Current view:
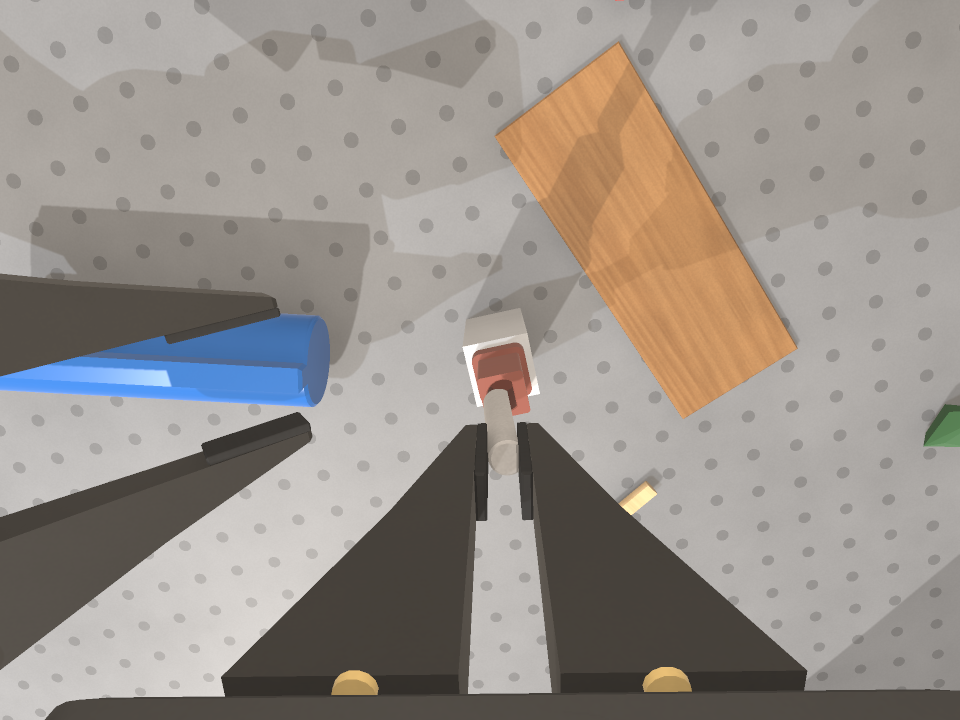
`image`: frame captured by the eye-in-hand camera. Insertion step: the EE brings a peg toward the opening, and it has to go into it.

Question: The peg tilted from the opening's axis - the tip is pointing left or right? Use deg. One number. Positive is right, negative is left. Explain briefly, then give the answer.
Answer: Tip at (498, 402)
30 mm back along its center line: (505, 444)
If it were straight, that would be at (501, 446)
The difference has a component of 4.2 px right
At about 4.02 px/mm, that's 4.2 / 4.02 = 1.0 mm
Its rear end leans asin(1.0 / 30) = 2° that way, so its tip points left
=> -2
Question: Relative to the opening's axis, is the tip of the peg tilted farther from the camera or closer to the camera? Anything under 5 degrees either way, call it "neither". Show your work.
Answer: Tip at (498, 402)
30 mm back along its center line: (505, 444)
If it were straight, that would be at (501, 446)
The difference has a component of 1.7 px closer to the camera
At about 3.67 px/mm, that's 1.7 / 3.67 = 0.5 mm
Its rear end leans asin(0.5 / 30) = 1° that way, so its tip points farther from the camera
=> neither
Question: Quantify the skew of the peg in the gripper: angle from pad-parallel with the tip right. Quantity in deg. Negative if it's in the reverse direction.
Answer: -3
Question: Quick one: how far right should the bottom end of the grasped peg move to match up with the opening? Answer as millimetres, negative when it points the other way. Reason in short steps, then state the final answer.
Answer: Tip at (498, 402), opening at (504, 395)
Gap along the axis ≈ 7.0 mm
Pushed straight in, it lands at (498, 394)
Its miss has a component of 5.8 px left
Scale that way ≈ 3.24 px/mm
Offset = 5.8 / 3.24 = 1.8 mm
=> 1.8
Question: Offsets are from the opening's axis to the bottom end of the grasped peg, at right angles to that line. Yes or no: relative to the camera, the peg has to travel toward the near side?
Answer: No
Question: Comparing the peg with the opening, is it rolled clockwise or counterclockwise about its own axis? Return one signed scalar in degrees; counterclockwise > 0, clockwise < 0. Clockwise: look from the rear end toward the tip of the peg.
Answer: -11
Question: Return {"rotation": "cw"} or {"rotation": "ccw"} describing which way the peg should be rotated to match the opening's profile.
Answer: {"rotation": "ccw"}
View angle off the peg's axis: 20 degrees
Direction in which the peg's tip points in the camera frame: [-0.03, -0.28, 0.96]
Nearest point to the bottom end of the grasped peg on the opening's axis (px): (504, 404)
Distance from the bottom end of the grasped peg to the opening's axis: 1.9 mm
